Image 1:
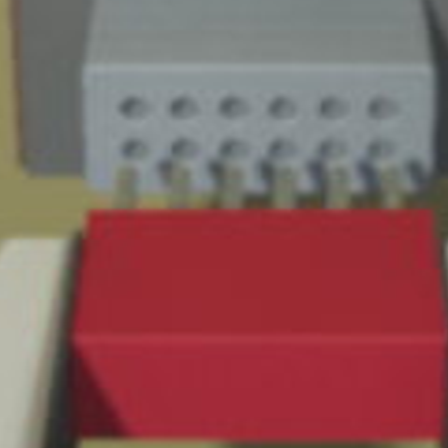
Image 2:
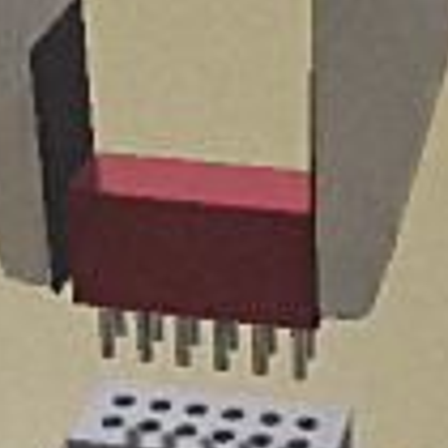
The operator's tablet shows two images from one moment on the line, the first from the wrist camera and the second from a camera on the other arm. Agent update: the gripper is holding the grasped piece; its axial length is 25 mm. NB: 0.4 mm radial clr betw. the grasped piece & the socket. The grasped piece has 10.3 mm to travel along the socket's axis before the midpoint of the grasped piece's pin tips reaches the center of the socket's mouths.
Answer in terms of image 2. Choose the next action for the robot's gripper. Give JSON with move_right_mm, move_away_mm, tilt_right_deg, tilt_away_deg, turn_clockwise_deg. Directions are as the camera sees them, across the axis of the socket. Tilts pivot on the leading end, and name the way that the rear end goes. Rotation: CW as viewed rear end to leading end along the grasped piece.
{"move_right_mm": -0.1, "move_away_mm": -0.4, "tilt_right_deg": 0, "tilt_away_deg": 0, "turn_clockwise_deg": 0}
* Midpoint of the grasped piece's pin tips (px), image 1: (259, 195)
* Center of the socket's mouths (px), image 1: (259, 132)
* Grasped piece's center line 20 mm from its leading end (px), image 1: (258, 348)
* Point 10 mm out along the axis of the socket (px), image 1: (258, 196)
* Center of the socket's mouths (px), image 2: (209, 422)
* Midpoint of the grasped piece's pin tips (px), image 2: (207, 355)
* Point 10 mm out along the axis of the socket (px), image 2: (207, 358)
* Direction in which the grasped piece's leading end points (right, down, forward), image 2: [0.02, 0.82, 0.58]
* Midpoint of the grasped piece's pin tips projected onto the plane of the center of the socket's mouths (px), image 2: (210, 420)
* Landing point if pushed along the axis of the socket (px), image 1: (259, 129)
